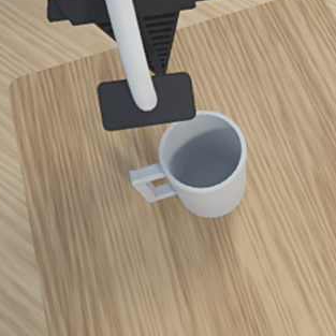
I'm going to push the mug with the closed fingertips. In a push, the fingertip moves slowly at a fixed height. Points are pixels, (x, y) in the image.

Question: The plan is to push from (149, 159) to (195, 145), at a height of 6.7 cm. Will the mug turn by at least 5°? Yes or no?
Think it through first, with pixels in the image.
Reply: In the image, it goes mostly right.
The center of mass is at (201, 172). Projected to the push's height, it's at (199, 165).
The push's line passes above the center of mass.
Pushing right, above the center of mass, turns it clockwise.
Answer: Yes
